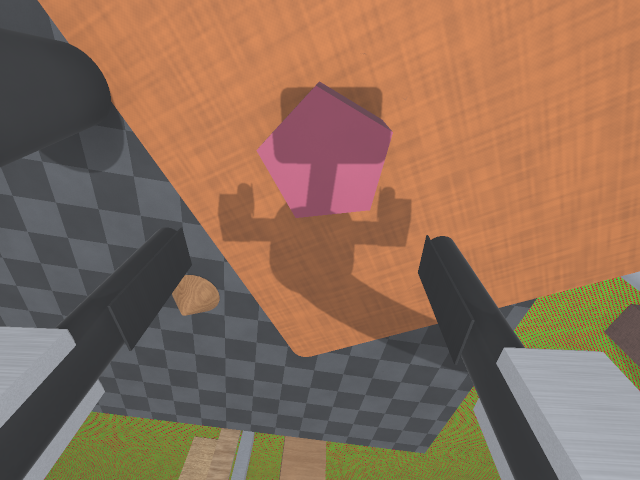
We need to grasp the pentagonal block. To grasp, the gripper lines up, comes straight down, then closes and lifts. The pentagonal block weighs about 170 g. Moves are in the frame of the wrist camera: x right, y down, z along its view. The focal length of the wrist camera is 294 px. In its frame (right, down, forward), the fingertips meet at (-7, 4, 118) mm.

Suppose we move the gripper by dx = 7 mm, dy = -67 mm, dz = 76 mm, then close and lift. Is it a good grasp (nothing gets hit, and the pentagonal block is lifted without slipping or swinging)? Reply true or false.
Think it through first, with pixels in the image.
Open fingertips: (249, 143) and (392, 146)
Their height above the table: 23 mm
Way in: clear.
The fingers overlap it by 21 mm from their tips.
Width at the pads: 78 mm
Once gripped, the pads press on it about 5° from head-on.
Weight: about 170 g
Center of mass: (326, 154), 7 mm horizontally from the middle of where it's gripped
The pads can hold that.
Answer: true

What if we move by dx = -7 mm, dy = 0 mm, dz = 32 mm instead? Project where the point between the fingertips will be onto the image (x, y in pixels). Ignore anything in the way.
(293, 248)

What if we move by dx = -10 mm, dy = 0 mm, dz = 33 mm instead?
(288, 248)
